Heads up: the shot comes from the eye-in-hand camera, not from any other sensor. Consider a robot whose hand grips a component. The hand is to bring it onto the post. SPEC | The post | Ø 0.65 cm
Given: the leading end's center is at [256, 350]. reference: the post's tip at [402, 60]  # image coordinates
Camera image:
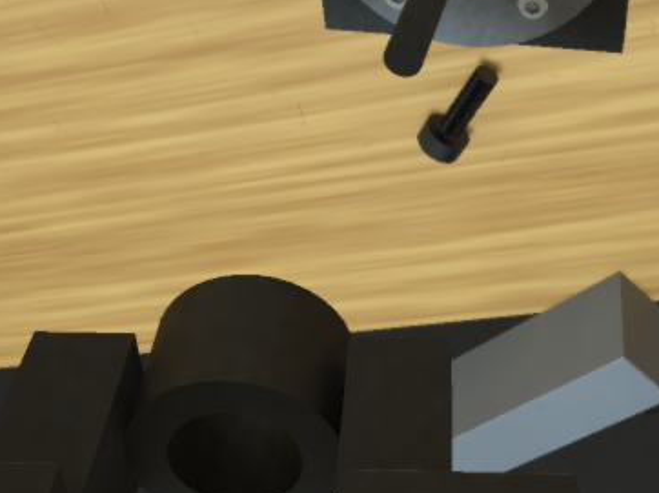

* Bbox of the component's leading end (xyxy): [157, 272, 355, 418]
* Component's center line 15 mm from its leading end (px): [238, 442]
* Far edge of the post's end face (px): [396, 75]
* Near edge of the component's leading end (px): [282, 277]
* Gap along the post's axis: 0.063 m
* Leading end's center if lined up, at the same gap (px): [282, 359]
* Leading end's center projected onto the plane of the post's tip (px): [383, 52]
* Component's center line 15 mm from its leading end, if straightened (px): [213, 451]

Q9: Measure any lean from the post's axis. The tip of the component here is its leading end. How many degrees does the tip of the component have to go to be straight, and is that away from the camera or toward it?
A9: 11°, toward the camera

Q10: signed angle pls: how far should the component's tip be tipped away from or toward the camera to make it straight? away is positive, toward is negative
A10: -11°

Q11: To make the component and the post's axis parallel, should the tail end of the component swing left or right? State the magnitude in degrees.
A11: Left, 8°
